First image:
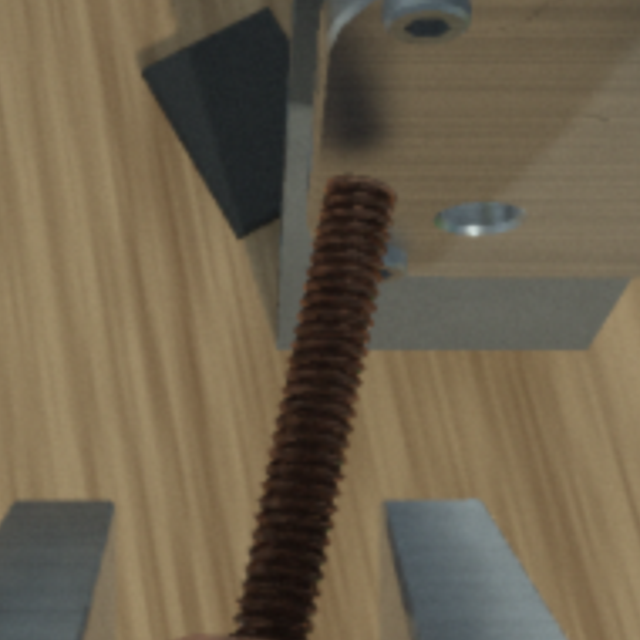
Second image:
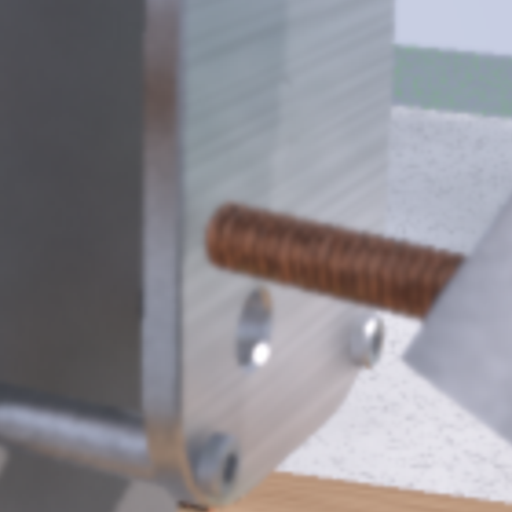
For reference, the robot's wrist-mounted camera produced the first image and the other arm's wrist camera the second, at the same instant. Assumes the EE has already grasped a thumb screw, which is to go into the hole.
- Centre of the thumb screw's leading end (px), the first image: [361, 188]
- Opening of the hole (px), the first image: [480, 219]
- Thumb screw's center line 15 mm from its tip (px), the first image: [317, 408]
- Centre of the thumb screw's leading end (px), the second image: [223, 234]
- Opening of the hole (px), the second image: [254, 329]
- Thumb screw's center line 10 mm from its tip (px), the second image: [344, 264]
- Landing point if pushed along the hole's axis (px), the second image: [202, 231]
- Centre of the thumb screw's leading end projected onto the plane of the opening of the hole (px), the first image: [361, 165]

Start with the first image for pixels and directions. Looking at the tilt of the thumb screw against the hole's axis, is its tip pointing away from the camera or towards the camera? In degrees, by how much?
2° away

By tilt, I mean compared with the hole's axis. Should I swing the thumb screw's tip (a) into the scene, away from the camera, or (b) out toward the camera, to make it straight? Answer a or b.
b

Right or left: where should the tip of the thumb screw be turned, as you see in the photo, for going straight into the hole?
left

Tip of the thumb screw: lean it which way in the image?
Left

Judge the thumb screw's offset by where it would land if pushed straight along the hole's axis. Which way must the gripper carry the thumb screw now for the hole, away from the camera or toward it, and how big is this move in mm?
Away from the camera, 11 mm.

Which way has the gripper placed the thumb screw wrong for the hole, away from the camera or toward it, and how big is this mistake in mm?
Toward the camera, 11 mm.
